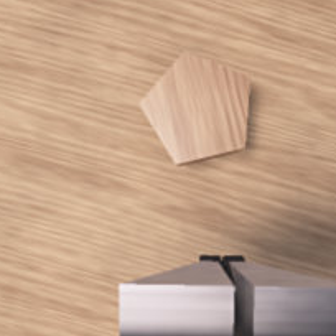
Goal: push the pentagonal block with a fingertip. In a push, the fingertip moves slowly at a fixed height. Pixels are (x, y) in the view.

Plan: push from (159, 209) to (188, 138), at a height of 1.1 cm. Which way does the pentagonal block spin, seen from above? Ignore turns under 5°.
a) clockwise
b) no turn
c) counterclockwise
b
